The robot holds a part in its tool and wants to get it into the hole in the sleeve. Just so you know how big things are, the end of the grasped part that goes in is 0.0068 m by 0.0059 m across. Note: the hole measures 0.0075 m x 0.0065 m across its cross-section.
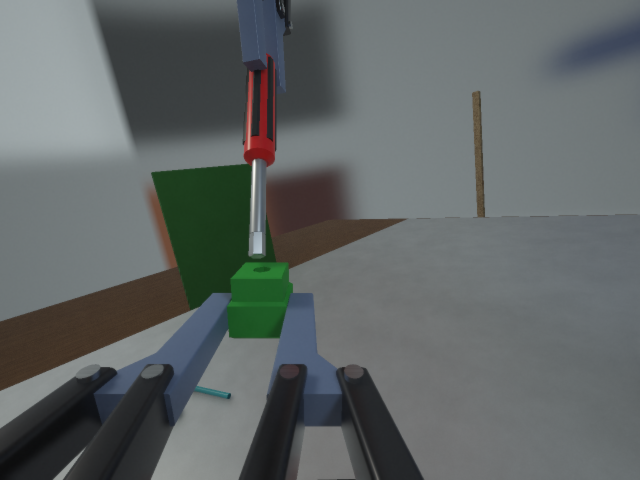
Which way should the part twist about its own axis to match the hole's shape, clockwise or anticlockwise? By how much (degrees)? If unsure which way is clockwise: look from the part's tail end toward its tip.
Can't tell exactly from this view: somewhere between 4 degrees anticlockwise and 32 degrees anticlockwise. A closer look or another angle would help.
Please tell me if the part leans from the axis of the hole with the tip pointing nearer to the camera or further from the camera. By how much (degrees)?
34 degrees nearer
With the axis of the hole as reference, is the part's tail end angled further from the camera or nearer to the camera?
Further
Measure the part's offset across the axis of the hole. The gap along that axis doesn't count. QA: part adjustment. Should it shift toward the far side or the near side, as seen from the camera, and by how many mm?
Near side, 7.1 mm
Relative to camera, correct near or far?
Near
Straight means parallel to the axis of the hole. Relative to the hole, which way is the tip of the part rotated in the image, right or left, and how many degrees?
Left, 4 degrees
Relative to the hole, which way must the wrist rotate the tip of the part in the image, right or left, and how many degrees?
Right, 4 degrees
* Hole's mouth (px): (262, 269)
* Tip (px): (256, 256)
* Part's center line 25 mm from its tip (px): (258, 204)
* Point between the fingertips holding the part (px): (266, 79)
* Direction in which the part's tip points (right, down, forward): [0.06, 0.93, -0.37]
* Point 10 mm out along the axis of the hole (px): (260, 244)
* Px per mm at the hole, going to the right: 2.6
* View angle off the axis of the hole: 72 degrees
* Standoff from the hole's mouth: 3.4 mm
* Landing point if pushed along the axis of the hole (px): (257, 264)
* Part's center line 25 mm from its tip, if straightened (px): (253, 196)
